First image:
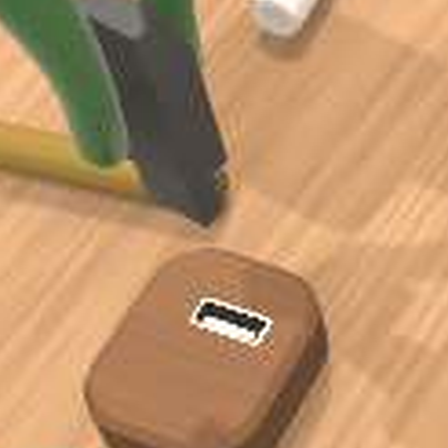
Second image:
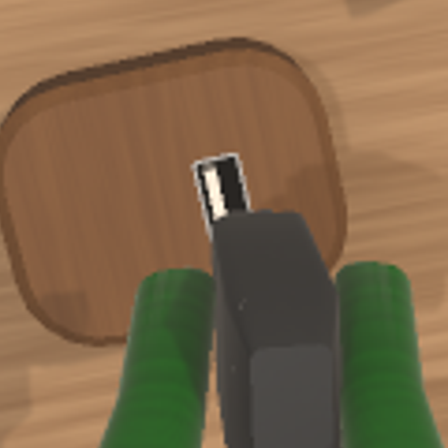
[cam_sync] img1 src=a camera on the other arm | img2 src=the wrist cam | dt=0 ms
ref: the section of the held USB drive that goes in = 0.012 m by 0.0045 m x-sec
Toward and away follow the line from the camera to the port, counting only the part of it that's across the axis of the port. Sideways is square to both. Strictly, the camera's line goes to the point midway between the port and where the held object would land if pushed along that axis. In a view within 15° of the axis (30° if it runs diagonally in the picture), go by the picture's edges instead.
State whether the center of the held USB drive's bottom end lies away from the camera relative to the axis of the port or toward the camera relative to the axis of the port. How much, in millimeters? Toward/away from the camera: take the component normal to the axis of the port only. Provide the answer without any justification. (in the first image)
away, 1.5 mm

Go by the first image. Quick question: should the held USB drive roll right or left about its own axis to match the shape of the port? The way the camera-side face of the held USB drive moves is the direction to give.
right

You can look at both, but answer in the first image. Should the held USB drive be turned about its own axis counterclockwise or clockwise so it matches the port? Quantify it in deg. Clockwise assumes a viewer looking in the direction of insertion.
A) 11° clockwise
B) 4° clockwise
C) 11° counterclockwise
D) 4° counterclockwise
C

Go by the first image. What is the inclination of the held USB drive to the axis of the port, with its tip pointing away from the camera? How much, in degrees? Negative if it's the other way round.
0

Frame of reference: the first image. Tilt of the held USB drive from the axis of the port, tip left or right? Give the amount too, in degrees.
0°

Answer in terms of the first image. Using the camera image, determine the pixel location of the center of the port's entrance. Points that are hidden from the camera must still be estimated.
(230, 321)

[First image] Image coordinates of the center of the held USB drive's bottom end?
(186, 203)

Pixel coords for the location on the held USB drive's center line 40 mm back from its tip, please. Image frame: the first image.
(119, 19)

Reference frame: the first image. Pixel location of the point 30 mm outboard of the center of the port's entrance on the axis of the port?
(192, 216)

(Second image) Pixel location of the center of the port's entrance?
(227, 209)

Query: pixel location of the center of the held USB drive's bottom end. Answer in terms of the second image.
(251, 269)

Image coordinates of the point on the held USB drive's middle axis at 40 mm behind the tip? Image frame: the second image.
(290, 414)

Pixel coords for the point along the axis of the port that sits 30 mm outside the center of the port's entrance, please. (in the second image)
(243, 278)

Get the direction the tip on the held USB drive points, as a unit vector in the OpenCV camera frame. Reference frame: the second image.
[-0.22, -0.18, 0.96]

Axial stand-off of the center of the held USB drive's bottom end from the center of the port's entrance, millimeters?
31.7 mm

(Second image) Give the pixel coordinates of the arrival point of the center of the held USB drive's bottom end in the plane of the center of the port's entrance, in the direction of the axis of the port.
(232, 198)

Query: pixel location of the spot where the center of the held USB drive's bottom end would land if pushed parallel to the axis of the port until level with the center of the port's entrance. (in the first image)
(227, 314)
